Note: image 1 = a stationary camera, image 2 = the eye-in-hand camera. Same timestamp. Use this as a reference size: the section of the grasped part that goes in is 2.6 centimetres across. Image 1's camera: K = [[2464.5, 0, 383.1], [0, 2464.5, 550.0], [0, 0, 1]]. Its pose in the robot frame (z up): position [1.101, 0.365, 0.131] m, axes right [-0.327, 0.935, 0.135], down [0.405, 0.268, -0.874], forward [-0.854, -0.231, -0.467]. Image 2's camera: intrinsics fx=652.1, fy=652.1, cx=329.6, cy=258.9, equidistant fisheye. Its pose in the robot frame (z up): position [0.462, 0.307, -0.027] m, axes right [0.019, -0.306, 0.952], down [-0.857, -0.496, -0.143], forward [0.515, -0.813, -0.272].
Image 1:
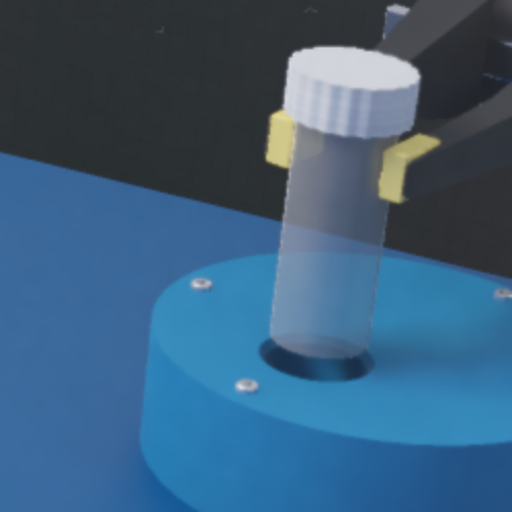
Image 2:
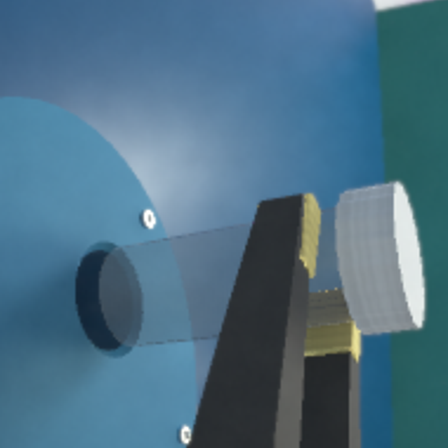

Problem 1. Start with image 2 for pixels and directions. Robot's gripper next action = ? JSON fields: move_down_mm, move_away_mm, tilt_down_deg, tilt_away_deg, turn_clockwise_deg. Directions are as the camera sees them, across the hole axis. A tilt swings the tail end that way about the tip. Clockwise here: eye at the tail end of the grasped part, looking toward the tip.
{"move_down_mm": 0.1, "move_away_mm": 0.0, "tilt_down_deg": 0, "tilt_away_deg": 0, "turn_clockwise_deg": 0}

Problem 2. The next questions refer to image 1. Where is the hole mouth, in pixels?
(316, 357)

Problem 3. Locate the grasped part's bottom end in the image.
(318, 341)

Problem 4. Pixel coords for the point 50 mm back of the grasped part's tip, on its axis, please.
(342, 159)

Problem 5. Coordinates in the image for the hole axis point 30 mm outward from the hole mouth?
(331, 250)

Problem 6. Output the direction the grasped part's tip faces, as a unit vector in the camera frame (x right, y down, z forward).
[-0.13, 0.87, 0.47]

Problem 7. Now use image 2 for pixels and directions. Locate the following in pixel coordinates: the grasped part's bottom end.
(125, 297)

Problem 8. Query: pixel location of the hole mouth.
(111, 299)

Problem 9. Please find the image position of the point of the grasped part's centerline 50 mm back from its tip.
(308, 270)

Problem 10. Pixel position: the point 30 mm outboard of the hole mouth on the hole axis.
(211, 284)

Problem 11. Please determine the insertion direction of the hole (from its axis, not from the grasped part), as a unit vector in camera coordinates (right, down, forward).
[-0.95, 0.14, 0.27]

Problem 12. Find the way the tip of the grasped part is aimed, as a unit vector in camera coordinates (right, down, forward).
[-0.95, 0.14, 0.27]

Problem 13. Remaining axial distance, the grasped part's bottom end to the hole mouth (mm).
4.7 mm

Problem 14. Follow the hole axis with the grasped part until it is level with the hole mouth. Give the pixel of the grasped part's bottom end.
(111, 299)

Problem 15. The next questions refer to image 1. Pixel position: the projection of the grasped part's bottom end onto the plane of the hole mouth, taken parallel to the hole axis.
(316, 357)

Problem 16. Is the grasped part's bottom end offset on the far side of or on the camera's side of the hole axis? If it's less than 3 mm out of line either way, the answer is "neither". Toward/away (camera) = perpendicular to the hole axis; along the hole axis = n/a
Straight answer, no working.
neither
